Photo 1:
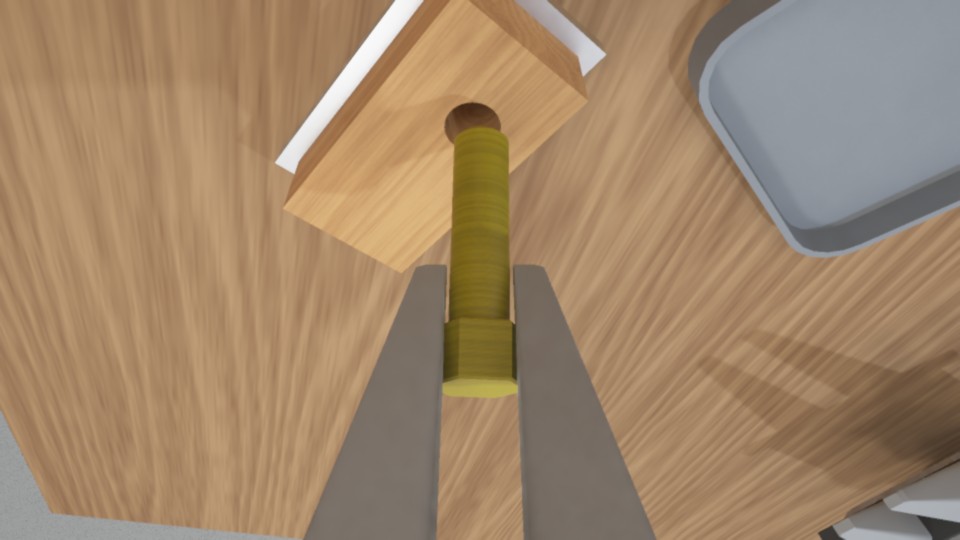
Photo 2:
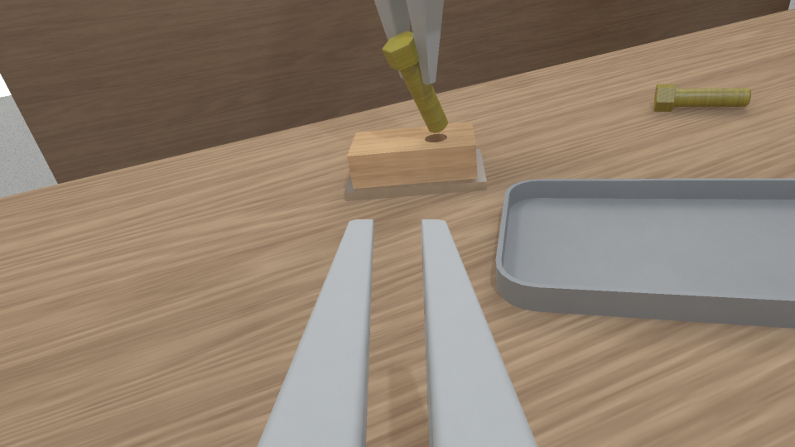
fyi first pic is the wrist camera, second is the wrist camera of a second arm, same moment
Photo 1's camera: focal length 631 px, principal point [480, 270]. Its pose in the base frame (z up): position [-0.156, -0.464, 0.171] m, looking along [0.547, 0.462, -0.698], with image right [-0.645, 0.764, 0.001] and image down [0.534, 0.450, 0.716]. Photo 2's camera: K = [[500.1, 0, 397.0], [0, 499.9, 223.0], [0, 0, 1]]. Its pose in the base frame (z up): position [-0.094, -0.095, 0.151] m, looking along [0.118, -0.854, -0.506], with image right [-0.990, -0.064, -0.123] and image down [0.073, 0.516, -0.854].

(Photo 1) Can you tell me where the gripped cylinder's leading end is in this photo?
[481, 139]
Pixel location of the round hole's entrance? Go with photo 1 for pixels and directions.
[472, 127]
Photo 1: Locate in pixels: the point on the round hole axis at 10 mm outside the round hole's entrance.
[472, 149]
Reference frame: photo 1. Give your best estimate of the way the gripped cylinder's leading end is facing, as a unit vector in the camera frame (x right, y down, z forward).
[0.01, -0.92, 0.39]
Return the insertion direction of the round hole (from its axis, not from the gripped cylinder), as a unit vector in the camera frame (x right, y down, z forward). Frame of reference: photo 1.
[0.00, -0.72, 0.70]
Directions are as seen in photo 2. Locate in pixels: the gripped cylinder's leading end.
[438, 127]
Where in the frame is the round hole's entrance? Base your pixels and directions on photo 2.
[435, 138]
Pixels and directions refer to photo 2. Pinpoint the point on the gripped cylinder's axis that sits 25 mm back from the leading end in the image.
[424, 95]
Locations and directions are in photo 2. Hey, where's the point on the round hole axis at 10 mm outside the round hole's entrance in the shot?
[434, 123]
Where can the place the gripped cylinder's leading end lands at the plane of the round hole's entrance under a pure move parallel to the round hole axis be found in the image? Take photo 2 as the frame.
[439, 138]
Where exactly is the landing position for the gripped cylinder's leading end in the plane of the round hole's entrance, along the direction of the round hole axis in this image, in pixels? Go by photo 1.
[481, 122]
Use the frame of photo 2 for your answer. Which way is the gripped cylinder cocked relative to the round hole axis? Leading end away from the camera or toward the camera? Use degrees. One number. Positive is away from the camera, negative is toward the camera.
13
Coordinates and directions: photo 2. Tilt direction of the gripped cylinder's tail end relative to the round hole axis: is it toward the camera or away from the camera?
toward
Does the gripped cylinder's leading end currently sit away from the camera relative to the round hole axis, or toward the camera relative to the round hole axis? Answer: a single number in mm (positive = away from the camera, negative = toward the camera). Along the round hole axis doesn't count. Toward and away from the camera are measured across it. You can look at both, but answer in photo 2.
-0.9
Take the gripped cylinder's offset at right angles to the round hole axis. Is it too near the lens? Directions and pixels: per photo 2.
Yes
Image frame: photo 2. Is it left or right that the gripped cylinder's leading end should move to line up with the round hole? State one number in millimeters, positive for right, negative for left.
-2.6
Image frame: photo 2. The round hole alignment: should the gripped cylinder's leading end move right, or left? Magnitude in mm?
2.6 mm left
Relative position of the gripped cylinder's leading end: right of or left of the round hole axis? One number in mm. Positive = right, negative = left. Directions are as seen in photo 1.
2.3
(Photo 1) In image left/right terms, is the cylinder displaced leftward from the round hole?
No
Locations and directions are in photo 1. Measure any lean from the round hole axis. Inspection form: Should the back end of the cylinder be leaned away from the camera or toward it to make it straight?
The back end should be leaned 22° toward the camera.
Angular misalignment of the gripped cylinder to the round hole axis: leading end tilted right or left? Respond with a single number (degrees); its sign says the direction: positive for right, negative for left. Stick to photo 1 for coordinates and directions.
1
